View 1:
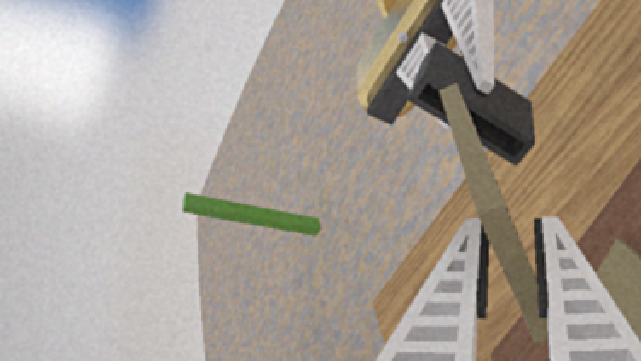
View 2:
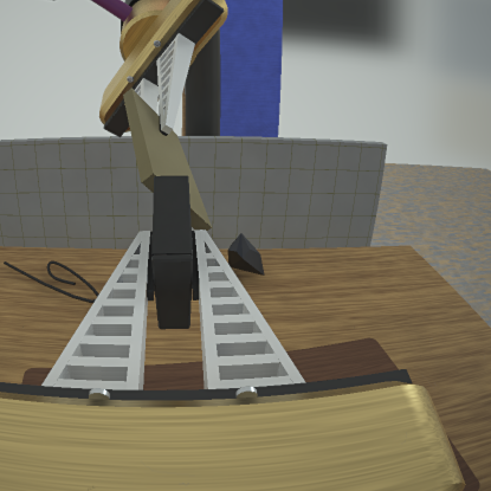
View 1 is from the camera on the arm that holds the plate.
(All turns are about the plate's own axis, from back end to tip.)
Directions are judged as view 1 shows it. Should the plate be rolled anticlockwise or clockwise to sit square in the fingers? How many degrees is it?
17.8° clockwise
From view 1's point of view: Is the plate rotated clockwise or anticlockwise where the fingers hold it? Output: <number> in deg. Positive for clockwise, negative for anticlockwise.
-17.8
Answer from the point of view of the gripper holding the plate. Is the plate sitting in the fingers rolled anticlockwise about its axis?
yes
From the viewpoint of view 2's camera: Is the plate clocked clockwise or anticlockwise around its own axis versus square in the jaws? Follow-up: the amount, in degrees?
17.8° clockwise
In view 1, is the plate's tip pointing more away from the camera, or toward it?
away
